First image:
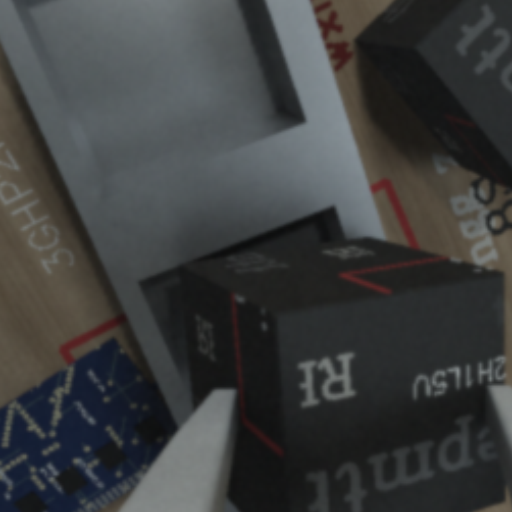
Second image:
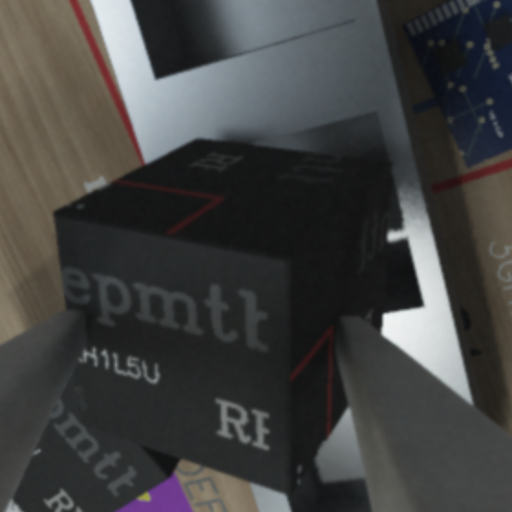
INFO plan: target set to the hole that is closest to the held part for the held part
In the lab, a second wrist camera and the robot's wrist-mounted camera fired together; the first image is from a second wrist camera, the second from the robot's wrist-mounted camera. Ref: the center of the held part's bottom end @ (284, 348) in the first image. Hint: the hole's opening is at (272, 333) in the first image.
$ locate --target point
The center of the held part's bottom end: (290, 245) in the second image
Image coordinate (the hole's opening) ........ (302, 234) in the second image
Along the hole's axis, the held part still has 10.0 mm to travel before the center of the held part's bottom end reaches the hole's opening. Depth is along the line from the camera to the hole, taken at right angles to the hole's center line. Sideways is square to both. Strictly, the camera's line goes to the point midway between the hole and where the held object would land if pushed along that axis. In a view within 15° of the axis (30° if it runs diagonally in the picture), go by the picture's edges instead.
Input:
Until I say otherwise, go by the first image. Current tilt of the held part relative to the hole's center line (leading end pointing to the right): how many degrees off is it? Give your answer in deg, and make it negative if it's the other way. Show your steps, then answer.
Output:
Leading end at (284, 348)
50 mm back along its center line: (391, 411)
If it were straight, that would be at (330, 445)
The difference has a component of 69.5 px to the right
At about 5.26 px/mm, that's 69.5 / 5.26 = 13.2 mm
Its back end leans asin(13.2 / 50) = 15° that way, so its leading end points to the left
Answer: -15

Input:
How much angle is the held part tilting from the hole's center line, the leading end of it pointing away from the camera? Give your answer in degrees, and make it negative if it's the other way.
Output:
0

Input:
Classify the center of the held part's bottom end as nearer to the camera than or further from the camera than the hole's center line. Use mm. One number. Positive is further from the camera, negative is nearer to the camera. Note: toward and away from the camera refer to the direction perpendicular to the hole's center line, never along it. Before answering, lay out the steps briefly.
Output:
The first image: leading end at (284, 348), hole at (272, 333)
The second image: leading end at (290, 245), hole at (302, 234)
Let g be the gap along the axis, d the offset away from the first image's camera, and s the offset to the right in the first image
s ≈ 1.2 mm
In the first image it looks 4.4 mm out along the axis: 0.39 g + 0.92 d - 0.01 s = 4.4
In the second image it looks 3.8 mm out along the axis: 0.34 g - 0.67 d + 0.66 s = 3.8
Solving: g = 10.0 mm, d = 0.6 mm
Answer: 0.6

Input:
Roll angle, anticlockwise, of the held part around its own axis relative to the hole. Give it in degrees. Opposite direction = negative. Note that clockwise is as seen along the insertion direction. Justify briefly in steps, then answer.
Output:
Across its leading end, its midline runs from (277, 251) to (291, 439)
Matched to the hole, that would run from (250, 260) to (316, 429)
So it's rolled about 17° clockwise
Answer: -17

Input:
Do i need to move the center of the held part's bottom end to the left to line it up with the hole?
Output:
Yes
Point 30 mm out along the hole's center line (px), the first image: (294, 381)
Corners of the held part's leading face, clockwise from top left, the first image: (180, 265), (366, 238), (374, 418), (199, 462)
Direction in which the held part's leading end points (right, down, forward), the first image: [-0.45, -0.19, 0.87]
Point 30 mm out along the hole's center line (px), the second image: (280, 276)
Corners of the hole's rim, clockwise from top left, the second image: (180, 161), (377, 110), (425, 307), (236, 340)
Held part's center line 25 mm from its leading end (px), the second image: (242, 288)
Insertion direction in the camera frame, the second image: [0.24, -0.31, 0.92]
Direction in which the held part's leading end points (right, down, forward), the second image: [0.47, -0.37, 0.80]
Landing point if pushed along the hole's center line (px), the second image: (296, 233)
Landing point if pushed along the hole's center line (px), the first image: (278, 333)

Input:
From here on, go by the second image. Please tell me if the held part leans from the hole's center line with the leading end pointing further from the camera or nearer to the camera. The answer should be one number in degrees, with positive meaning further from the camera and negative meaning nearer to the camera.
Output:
-11

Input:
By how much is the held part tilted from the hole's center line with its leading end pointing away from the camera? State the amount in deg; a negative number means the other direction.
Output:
-11

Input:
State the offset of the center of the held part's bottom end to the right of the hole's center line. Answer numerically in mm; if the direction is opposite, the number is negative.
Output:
-1.3

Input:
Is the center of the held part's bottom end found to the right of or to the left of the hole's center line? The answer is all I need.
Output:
Left
